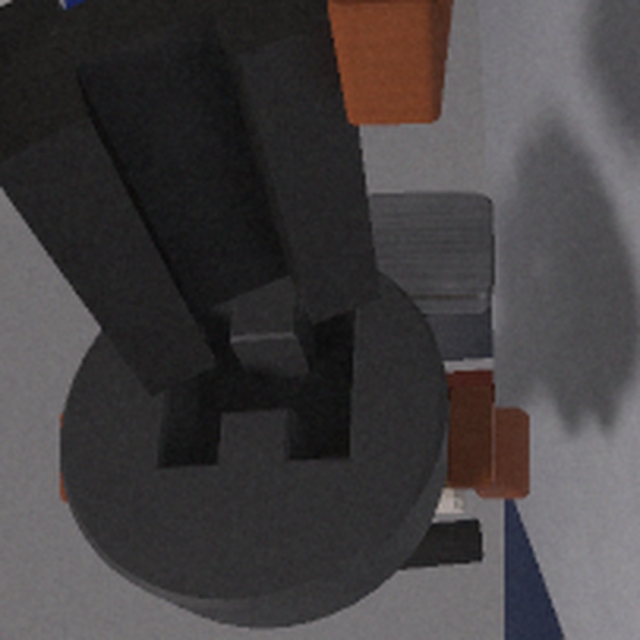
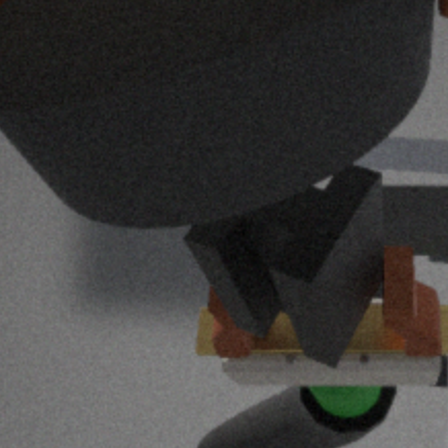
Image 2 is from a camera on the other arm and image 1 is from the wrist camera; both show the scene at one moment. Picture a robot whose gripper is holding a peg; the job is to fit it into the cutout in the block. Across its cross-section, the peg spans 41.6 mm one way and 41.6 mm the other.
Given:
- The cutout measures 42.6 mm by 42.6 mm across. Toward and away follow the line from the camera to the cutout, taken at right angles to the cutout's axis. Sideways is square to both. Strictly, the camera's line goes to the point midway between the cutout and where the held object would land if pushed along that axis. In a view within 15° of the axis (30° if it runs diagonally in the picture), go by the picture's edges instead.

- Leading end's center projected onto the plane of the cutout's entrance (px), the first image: (275, 361)
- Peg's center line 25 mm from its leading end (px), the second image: (296, 253)
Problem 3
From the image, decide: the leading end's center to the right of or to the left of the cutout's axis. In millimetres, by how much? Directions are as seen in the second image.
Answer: 2.6 mm right
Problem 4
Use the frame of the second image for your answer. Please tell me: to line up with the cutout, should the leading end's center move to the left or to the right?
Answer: Left
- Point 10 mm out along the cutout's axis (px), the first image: (248, 352)
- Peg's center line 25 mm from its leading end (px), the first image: (192, 167)
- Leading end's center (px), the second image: (282, 202)
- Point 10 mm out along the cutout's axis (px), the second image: (243, 119)
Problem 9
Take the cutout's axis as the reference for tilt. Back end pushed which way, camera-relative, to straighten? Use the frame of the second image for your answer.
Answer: Away from the camera.
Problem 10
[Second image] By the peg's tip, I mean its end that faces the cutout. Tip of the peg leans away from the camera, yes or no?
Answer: Yes
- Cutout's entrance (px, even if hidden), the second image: (233, 88)
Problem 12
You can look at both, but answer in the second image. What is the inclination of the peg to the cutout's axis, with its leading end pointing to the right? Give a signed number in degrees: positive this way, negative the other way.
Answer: 1.3
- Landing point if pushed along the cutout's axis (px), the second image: (248, 93)
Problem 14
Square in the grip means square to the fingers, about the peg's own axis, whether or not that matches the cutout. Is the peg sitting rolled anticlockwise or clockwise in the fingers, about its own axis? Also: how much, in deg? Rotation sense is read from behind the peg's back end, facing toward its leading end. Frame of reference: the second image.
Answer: 24.2° anticlockwise
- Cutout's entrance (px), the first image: (258, 372)
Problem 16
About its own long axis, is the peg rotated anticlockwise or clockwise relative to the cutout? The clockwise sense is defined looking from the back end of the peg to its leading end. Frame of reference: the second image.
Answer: Anticlockwise
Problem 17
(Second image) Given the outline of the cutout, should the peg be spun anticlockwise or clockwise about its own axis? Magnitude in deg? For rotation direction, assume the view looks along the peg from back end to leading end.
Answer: 24.2° clockwise
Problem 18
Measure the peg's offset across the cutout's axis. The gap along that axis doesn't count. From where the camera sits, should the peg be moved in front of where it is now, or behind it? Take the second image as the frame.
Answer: behind
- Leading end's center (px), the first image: (229, 261)
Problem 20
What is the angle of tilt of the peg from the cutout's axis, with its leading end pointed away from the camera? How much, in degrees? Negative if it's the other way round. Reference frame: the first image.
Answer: -3.6
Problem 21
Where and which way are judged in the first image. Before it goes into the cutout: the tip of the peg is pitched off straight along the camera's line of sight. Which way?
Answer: Toward the lens
